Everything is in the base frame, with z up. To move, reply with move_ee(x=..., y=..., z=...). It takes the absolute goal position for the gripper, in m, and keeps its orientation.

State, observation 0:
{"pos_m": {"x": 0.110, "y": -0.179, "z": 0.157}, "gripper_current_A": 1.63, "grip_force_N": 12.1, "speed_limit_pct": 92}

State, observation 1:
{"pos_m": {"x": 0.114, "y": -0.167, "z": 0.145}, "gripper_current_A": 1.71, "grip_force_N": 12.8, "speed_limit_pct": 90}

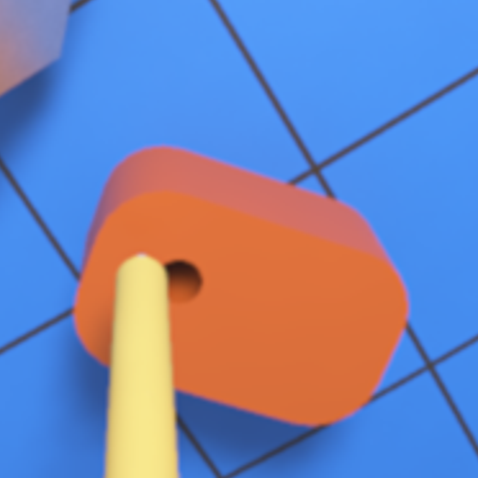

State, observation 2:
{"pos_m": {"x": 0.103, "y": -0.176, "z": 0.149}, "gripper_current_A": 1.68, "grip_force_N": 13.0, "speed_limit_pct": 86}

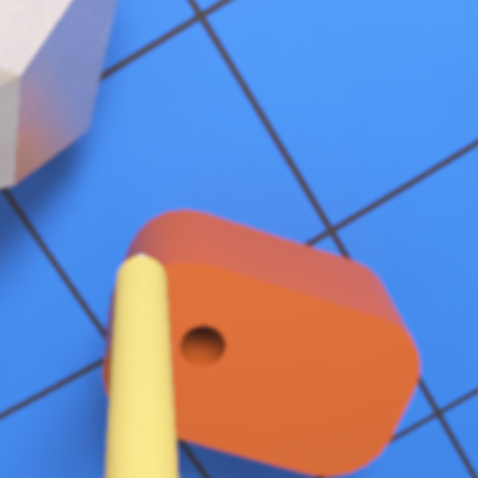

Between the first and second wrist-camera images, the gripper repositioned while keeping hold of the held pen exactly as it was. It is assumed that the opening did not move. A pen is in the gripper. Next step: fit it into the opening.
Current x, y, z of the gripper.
{"x": 0.103, "y": -0.176, "z": 0.149}
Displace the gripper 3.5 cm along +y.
move_ee(x=0.103, y=-0.141, z=0.149)
